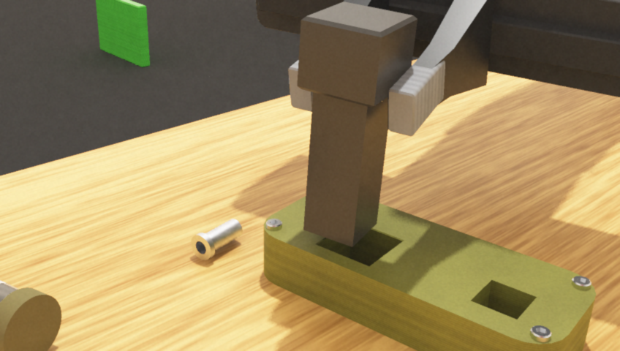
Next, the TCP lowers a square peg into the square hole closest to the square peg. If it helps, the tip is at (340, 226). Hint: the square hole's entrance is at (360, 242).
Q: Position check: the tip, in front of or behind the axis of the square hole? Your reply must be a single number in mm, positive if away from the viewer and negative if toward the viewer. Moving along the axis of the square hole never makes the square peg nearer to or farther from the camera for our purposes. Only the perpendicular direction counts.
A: +2.8
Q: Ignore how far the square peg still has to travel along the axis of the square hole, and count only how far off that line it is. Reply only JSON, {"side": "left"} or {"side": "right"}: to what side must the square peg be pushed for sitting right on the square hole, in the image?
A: {"side": "right"}
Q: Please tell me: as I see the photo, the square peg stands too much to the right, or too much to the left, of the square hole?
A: Too much to the left
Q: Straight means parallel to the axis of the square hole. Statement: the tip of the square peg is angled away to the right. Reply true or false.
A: false
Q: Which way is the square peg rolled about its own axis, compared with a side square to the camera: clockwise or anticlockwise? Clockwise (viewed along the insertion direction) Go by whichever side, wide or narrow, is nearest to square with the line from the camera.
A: Clockwise
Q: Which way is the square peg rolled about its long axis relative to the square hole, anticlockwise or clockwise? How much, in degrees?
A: Anticlockwise, 8°
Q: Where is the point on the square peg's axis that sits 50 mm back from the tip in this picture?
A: (355, 73)
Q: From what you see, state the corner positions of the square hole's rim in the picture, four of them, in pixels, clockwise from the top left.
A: (316, 244), (351, 220), (403, 240), (369, 265)
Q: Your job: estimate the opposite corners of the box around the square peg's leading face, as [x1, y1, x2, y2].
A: [303, 208, 376, 247]
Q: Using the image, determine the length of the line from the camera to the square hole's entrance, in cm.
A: 23.4 cm
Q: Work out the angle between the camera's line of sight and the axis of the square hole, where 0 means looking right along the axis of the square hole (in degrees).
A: 60°
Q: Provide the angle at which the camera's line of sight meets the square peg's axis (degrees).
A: 60°
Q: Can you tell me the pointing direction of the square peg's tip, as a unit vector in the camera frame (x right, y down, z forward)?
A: [-0.07, 0.89, 0.45]
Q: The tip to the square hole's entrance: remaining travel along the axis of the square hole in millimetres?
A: 3.4 mm
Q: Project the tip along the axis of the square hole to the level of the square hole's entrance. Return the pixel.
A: (340, 236)
